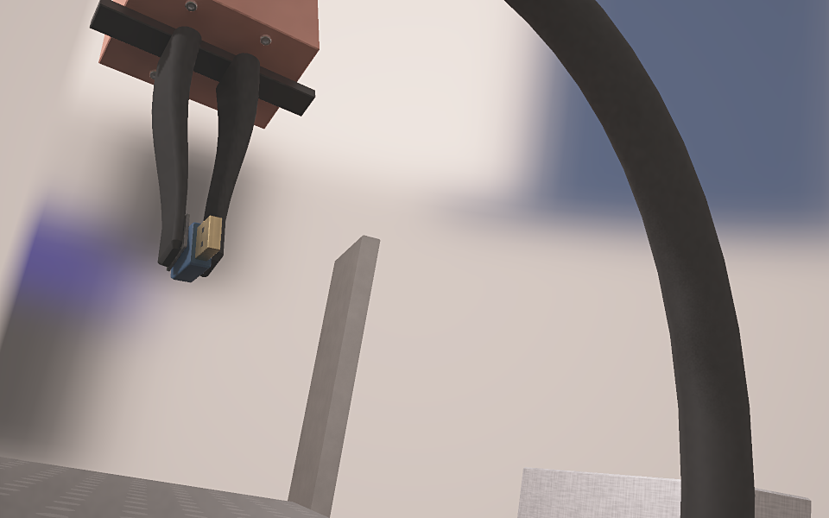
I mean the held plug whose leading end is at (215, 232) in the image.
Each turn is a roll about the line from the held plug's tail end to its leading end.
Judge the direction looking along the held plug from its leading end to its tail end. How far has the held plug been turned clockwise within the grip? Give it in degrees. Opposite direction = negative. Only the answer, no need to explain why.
-6

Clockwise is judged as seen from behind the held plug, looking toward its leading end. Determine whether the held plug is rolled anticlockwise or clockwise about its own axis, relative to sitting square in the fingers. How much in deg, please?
Clockwise, 6°

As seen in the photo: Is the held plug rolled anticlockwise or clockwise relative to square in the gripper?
Anticlockwise

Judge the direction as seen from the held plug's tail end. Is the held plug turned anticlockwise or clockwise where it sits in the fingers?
Clockwise
